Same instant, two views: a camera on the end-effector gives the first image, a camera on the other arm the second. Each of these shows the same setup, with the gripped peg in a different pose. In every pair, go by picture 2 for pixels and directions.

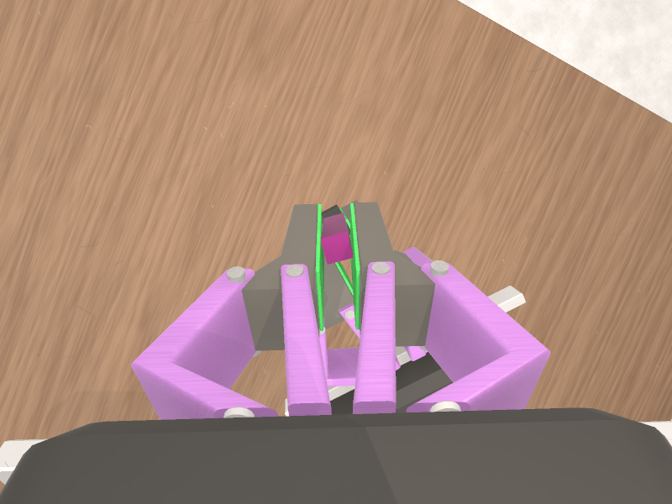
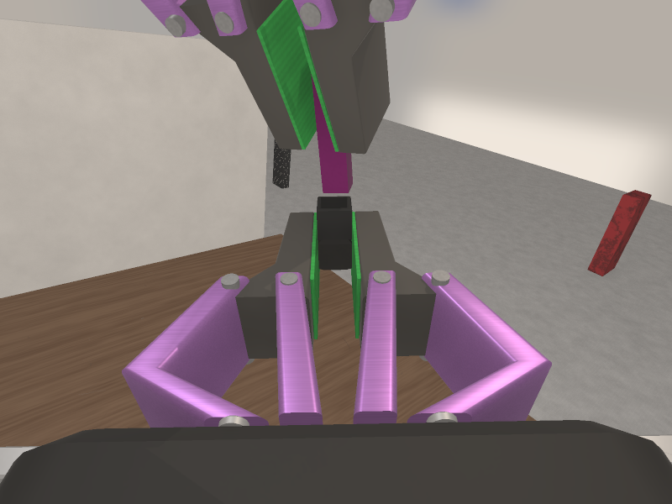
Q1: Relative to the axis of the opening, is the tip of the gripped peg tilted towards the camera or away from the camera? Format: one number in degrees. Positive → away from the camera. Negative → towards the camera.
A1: 0
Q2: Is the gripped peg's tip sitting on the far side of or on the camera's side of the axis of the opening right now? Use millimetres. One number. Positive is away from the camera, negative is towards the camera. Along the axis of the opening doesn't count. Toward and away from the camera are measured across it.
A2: 1.2
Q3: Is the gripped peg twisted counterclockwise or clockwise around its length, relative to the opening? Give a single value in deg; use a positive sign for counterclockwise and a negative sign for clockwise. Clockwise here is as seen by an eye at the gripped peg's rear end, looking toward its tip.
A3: -12
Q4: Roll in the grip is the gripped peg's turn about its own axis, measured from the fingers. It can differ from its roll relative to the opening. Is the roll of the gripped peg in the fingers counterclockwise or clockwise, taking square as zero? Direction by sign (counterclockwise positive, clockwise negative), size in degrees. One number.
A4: 13
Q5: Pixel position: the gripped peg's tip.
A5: (338, 188)
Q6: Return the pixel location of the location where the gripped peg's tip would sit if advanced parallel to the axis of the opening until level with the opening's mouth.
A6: (338, 201)

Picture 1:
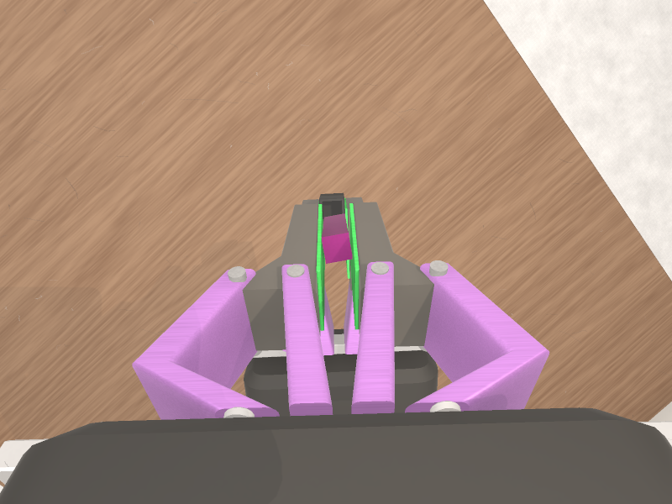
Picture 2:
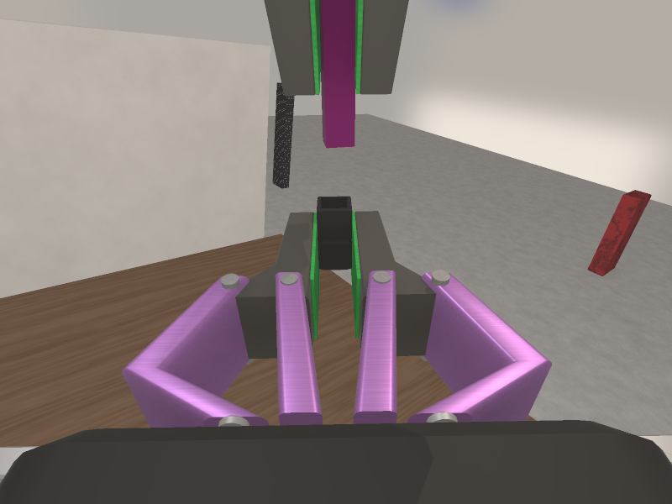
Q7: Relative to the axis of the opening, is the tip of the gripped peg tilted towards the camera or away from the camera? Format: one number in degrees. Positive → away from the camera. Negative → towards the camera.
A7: 0
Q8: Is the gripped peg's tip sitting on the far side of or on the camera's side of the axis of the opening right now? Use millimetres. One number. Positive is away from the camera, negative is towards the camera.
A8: -3.1
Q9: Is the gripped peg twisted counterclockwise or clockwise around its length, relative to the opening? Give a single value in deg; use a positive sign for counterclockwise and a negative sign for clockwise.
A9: 8
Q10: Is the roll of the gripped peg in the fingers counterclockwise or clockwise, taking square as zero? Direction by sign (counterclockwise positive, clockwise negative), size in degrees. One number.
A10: 9
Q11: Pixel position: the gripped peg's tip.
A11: (338, 143)
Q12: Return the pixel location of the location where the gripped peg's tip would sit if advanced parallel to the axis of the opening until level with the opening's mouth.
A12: (339, 206)

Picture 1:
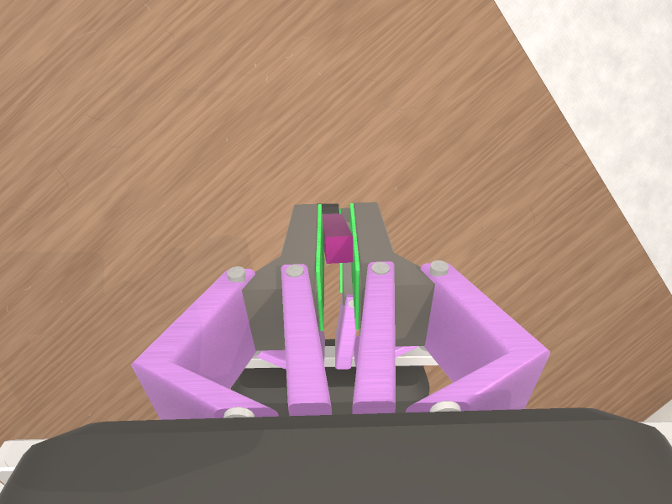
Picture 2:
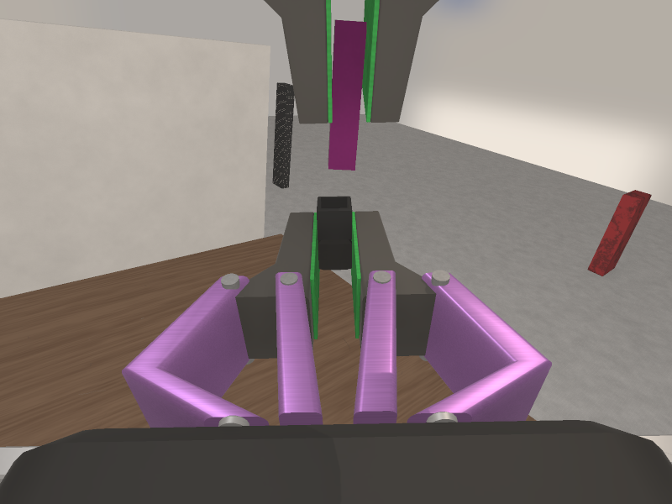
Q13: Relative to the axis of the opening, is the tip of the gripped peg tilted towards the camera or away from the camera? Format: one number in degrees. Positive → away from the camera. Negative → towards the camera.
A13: 0
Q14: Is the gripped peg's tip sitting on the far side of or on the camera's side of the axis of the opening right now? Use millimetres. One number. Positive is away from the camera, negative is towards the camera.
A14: 2.5
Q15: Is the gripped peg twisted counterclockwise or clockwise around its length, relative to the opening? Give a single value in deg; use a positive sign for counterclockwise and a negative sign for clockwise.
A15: 1
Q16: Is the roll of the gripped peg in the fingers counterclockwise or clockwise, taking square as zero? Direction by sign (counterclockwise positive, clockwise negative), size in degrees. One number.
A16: 0
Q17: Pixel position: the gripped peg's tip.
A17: (341, 165)
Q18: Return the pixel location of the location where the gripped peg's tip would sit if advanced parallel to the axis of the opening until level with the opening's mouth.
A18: (341, 199)

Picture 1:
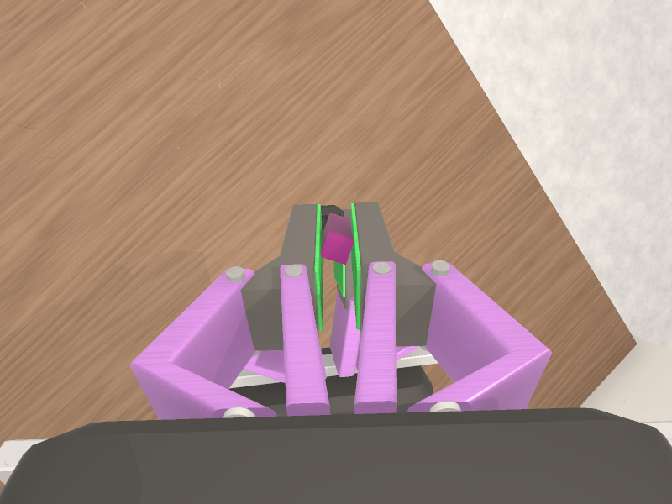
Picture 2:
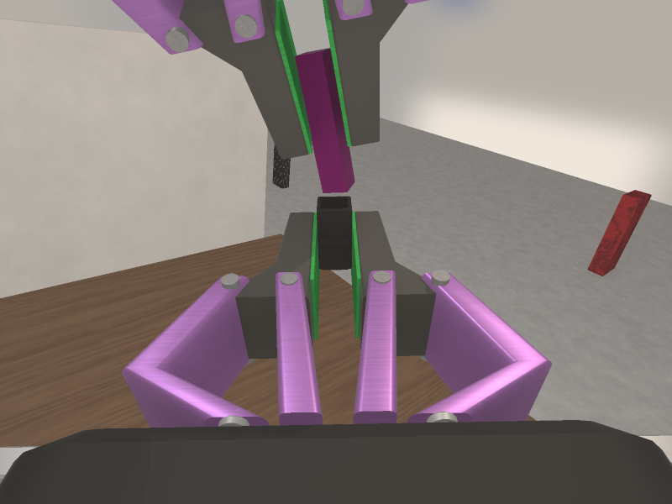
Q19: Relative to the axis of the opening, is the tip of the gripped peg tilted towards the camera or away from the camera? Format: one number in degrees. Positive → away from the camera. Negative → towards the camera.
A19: 0
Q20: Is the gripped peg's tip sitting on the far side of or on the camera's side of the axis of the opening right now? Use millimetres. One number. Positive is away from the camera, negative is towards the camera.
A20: 0.8
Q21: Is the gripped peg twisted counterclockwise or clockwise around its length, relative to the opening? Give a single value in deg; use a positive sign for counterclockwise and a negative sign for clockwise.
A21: -20
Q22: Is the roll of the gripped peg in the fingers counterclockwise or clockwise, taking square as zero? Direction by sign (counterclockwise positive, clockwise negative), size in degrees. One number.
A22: -20
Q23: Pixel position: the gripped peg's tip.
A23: (339, 187)
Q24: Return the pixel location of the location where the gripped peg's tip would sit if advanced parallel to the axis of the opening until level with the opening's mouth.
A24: (339, 201)

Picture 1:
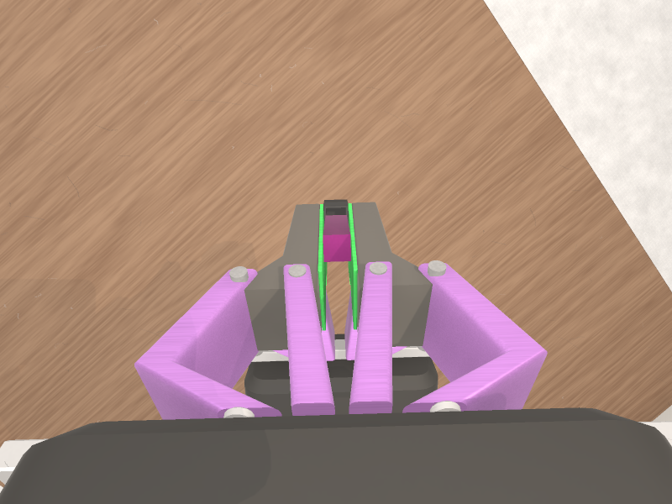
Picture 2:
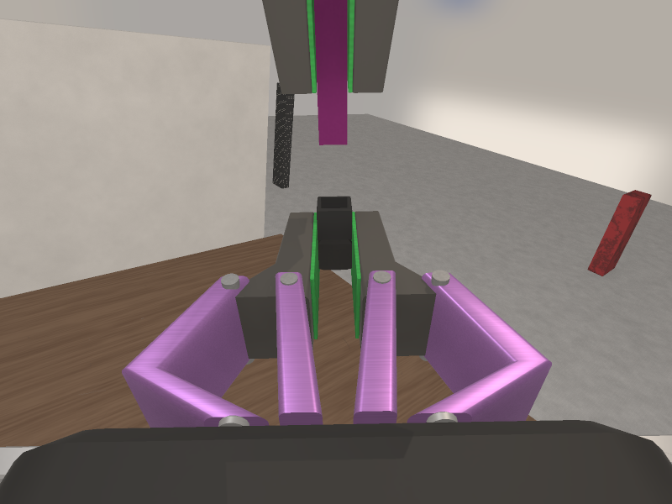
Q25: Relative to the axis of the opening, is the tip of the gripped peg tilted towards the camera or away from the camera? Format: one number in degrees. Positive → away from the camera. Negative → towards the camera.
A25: 0
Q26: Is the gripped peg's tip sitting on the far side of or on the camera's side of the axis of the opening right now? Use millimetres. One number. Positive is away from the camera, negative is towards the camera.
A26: 0.0
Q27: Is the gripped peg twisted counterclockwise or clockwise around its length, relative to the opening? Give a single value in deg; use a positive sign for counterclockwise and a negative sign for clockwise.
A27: 0
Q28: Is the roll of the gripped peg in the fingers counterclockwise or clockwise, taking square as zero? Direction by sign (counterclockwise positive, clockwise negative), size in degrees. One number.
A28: 0
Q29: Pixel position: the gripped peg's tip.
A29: (333, 141)
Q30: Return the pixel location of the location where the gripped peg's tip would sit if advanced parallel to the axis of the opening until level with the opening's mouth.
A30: (334, 202)

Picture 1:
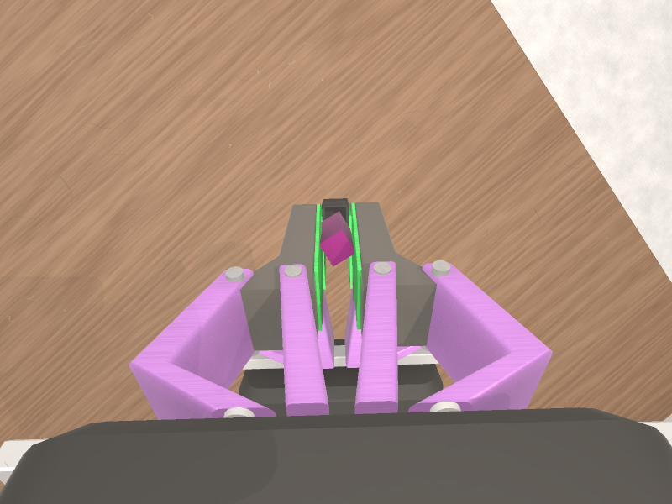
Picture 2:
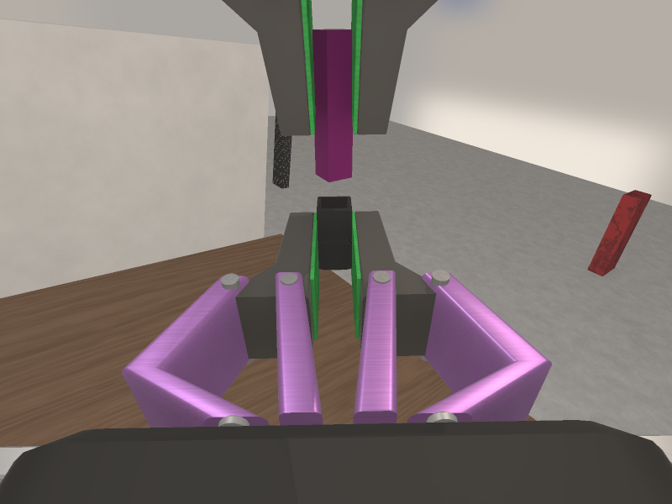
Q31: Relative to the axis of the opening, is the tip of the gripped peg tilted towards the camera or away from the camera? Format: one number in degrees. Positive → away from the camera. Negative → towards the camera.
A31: 0
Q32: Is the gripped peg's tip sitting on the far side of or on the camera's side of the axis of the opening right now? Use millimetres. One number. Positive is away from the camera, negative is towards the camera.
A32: -1.5
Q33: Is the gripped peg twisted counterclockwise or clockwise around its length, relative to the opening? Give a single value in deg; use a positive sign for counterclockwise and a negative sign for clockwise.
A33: 30
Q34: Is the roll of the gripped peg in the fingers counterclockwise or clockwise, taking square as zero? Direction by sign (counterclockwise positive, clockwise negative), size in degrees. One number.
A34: 30
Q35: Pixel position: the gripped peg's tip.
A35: (333, 175)
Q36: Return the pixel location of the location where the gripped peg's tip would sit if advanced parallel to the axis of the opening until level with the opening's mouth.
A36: (334, 204)
